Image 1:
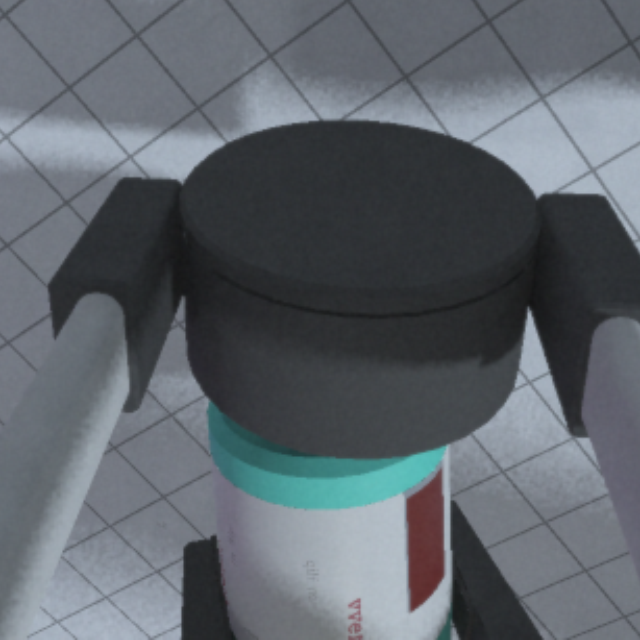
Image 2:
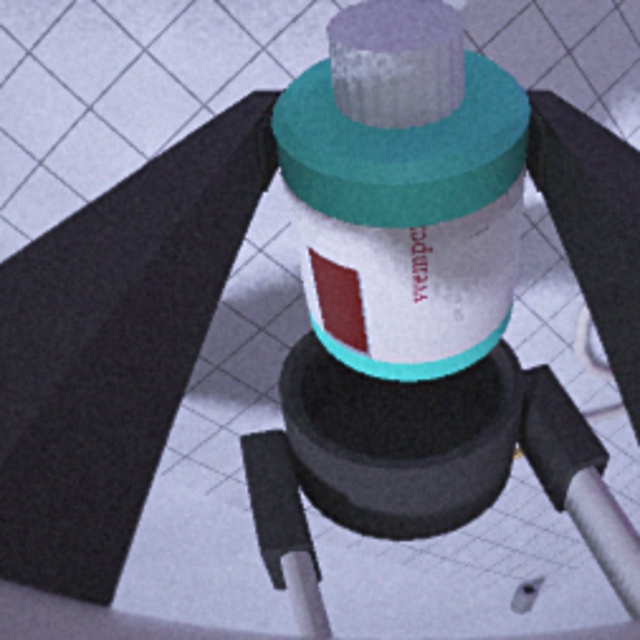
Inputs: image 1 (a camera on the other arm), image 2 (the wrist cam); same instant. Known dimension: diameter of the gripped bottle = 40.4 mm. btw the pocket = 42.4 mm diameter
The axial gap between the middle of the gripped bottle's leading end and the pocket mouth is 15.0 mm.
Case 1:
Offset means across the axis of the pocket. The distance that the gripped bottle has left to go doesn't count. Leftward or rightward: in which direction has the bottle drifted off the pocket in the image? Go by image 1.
Leftward
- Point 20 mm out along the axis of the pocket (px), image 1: (346, 434)
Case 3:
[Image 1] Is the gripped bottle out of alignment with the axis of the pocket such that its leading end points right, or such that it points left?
Left
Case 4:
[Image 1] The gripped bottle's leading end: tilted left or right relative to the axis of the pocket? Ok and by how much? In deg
Left, 5 degrees
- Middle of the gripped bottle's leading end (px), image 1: (326, 390)
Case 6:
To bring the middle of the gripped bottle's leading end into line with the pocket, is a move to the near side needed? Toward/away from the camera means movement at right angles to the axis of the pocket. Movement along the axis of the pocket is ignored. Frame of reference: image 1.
Yes
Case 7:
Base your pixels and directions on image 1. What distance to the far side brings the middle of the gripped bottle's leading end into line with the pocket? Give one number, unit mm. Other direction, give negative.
-4.4
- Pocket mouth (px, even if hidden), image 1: (351, 336)
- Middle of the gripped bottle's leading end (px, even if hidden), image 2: (411, 303)
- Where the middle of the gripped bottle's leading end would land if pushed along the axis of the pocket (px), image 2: (411, 357)
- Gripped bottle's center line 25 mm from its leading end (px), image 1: (333, 517)
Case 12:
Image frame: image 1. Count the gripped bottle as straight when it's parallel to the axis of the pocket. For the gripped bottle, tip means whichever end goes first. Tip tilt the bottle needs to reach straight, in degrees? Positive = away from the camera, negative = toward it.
-10°
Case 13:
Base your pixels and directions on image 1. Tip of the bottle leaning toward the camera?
No
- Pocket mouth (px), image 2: (401, 375)
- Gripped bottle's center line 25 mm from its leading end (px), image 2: (406, 210)
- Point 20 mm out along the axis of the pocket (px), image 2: (399, 300)
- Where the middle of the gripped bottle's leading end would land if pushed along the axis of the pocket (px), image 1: (328, 317)
